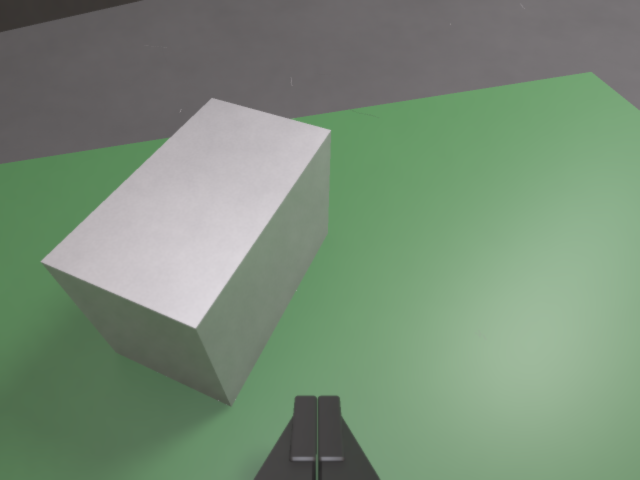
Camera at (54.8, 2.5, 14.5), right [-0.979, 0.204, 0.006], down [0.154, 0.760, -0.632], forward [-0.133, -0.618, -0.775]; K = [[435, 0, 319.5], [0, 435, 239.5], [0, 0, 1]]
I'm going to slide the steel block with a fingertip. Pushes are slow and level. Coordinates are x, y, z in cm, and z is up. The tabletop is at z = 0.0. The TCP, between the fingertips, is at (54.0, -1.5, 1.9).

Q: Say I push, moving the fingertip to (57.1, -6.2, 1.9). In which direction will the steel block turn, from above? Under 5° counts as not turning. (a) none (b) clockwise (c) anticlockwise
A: b

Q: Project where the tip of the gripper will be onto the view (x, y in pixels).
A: (200, 290)
